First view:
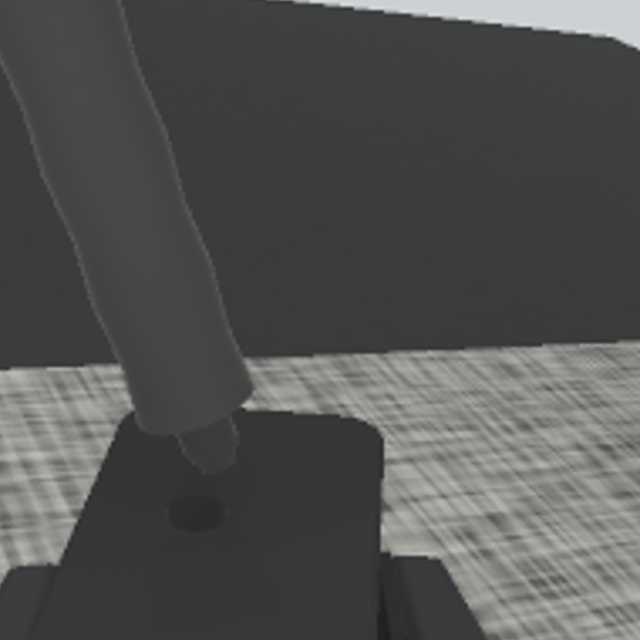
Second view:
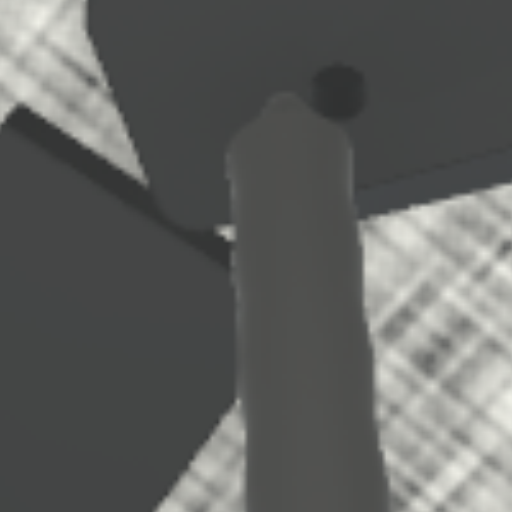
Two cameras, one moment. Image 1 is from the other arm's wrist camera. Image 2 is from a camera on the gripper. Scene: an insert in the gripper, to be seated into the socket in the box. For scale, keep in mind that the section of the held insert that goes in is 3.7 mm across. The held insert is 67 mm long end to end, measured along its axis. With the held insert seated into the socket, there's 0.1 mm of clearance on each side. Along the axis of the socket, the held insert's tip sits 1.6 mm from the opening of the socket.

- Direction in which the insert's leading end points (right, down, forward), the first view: [0.31, 0.90, 0.31]
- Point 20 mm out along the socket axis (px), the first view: (193, 219)
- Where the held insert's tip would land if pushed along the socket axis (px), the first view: (218, 485)
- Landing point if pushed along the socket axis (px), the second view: (285, 93)
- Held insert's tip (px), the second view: (285, 104)
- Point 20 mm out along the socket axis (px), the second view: (341, 246)
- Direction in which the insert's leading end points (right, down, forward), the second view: [-0.06, -0.76, 0.64]
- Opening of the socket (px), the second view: (338, 93)
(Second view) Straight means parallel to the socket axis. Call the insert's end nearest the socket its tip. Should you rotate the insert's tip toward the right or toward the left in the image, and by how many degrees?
Toward the right, 4°
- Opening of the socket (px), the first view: (196, 512)
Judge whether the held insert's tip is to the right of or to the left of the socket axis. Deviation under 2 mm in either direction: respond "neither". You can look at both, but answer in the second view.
Left
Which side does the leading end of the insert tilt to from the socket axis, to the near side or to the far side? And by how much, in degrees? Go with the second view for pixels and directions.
18° to the near side
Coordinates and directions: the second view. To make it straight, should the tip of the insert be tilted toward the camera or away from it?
The tip should be tilted 18° away from the camera.
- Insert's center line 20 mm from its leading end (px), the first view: (115, 184)
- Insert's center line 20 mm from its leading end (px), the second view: (304, 347)
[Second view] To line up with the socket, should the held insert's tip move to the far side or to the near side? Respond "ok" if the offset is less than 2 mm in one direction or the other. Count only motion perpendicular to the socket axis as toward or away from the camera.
ok
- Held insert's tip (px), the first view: (218, 465)
